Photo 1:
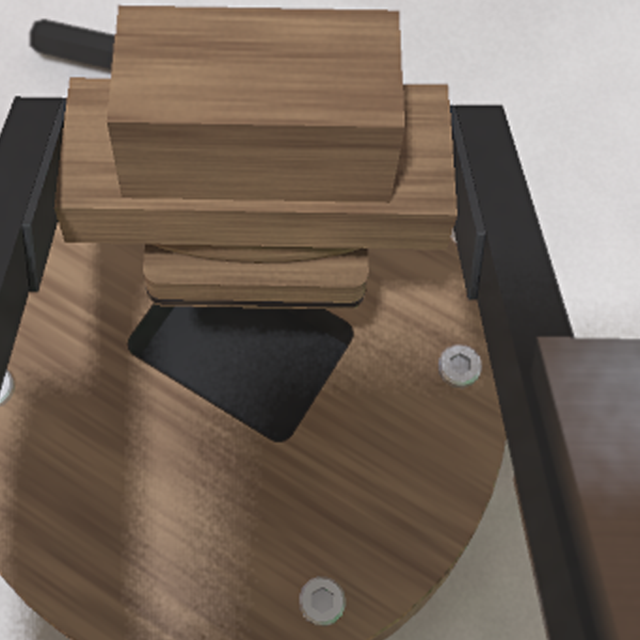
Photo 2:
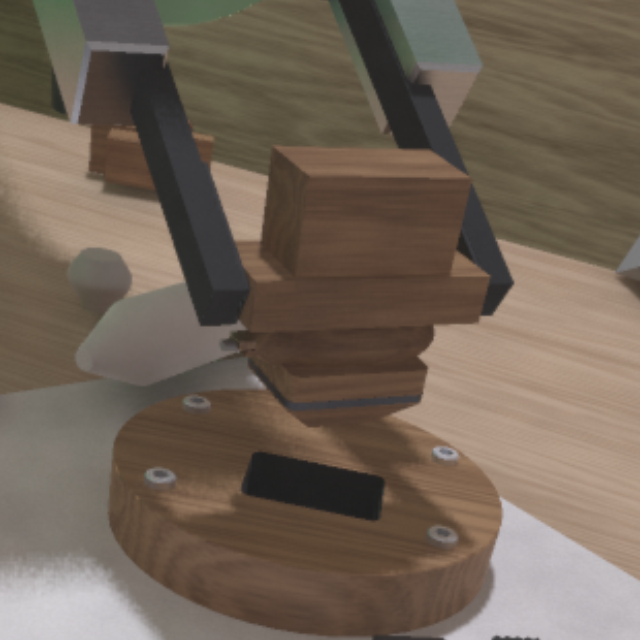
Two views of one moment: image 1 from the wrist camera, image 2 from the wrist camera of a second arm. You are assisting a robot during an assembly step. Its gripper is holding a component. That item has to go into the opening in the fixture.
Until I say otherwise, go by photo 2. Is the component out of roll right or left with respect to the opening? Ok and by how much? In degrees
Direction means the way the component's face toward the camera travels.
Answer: 31° right
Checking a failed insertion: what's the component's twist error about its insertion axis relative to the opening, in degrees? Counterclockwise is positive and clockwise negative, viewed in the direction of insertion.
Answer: 31°
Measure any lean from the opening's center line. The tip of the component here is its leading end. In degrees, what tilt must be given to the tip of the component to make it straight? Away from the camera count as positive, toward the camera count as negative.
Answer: -3°
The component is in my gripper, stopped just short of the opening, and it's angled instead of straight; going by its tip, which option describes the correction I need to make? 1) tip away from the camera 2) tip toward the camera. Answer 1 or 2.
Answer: 2
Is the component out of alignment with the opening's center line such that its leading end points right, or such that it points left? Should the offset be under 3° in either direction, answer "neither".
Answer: neither
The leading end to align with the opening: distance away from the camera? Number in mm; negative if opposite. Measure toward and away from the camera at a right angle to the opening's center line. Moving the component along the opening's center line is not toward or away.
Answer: 6.7
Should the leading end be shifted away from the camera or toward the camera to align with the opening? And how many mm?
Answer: 6.7 mm away
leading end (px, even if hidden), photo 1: [257, 255]
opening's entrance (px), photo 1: [240, 338]
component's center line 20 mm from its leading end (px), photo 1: [257, 190]
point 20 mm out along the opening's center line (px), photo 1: [233, 291]
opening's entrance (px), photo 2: [314, 485]
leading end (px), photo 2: [328, 412]
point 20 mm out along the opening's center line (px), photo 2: [331, 400]
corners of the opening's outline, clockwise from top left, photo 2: [253, 449], [385, 477], [379, 522], [238, 493]
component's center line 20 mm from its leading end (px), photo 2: [345, 319]
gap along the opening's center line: 19.9 mm
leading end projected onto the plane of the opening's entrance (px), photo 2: [312, 498]
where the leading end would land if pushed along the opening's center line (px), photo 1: [262, 304]
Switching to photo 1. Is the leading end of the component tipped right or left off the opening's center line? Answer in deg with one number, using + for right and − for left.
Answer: -3
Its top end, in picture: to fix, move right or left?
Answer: left
